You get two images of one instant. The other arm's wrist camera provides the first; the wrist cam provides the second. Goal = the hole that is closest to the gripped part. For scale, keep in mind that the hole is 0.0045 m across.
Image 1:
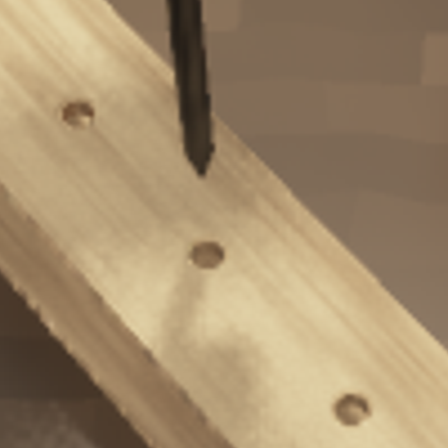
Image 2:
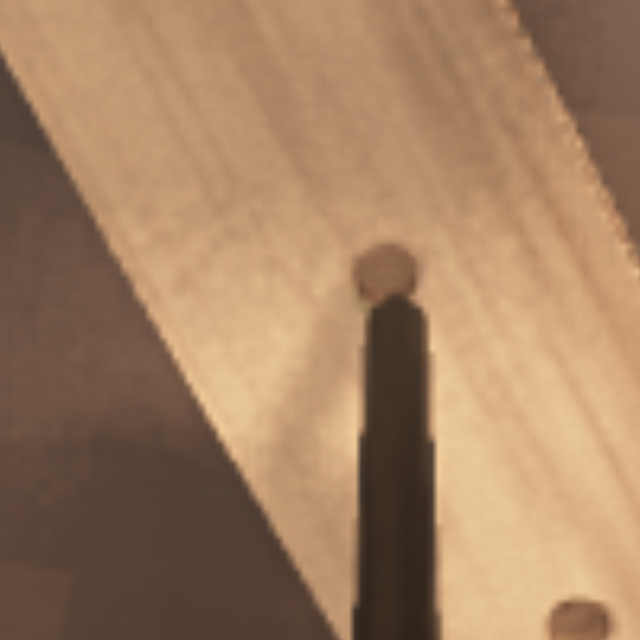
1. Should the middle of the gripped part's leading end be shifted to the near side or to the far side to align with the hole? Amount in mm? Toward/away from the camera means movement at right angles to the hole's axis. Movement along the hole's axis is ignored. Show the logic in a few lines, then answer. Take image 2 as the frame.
Image 2: leading end at (396, 295), hole at (386, 278)
Image 1: leading end at (201, 177), hole at (207, 252)
Let g be the gap along the axis, d the offset away from image 2's camera, and s the offset to the right in image 2
s ≈ 0.5 mm
In image 2 it looks 1.1 mm out along the axis: 0.34 g + 0.94 d = 1.1
In image 1 it looks 9.4 mm out along the axis: 0.56 g - 0.8 d + 0.23 s = 9.4
Solving: g = 12.0 mm, d = -3.2 mm
=> 3.2 mm to the far side

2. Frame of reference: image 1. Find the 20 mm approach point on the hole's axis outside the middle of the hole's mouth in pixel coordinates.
(204, 159)

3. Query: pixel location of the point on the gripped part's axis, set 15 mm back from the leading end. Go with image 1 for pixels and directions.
(193, 100)

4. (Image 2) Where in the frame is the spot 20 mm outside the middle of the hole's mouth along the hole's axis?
(400, 394)

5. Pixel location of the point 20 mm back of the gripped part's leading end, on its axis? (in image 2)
(396, 425)

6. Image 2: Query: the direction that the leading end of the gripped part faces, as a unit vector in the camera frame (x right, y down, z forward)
[0.00, -0.20, 0.98]

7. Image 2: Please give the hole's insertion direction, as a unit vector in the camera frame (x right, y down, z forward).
[-0.04, -0.20, 0.98]

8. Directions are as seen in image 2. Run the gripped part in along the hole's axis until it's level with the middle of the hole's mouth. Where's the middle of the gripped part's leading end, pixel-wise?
(388, 232)

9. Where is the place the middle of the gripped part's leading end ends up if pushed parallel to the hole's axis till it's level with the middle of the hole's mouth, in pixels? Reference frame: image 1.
(203, 232)

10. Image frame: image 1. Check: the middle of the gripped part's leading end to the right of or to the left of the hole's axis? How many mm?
0.4 mm left
